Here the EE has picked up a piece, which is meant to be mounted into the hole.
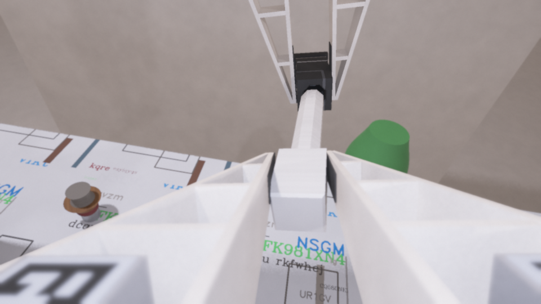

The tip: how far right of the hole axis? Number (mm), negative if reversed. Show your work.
Tip at [312, 99], hole at [314, 95]
Gap along the axis ≈ 5.6 mm
Pushed straight in, it lands at [311, 95]
Its miss has a component of 2.5 px left
Scale that way ≈ 1.62 px/mm
Offset = 2.5 / 1.62 = 1.5 mm
=> -1.5

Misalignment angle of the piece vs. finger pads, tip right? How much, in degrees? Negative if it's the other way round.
7

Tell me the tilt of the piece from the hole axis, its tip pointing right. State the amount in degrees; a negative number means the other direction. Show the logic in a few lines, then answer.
Tip at [312, 99]
50 mm back along its center line: [306, 145]
If it were straight, that would be at [319, 144]
The difference has a component of 12.3 px left
At about 2.1 px/mm, that's 12.3 / 2.1 = 5.9 mm
Its tail end leans asin(5.9 / 50) = 7° that way, so its tip points right
=> 7

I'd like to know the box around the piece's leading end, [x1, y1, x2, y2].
[303, 90, 321, 107]

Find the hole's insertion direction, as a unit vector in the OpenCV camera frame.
[0.05, -0.58, 0.81]

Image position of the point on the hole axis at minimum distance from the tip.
[315, 99]
